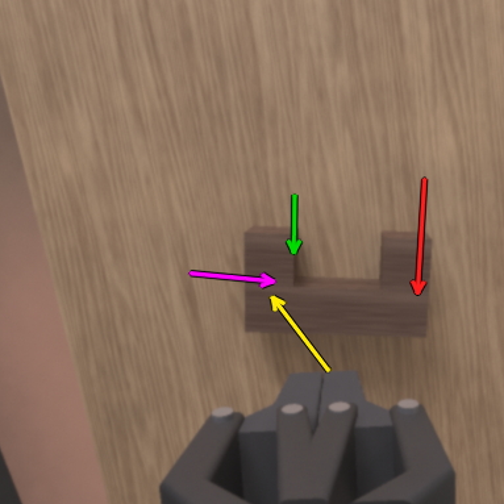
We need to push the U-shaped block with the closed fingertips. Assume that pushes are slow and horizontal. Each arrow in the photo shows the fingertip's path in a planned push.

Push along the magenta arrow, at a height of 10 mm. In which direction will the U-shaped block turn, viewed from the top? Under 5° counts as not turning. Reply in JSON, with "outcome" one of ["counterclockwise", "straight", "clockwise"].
{"outcome": "straight"}
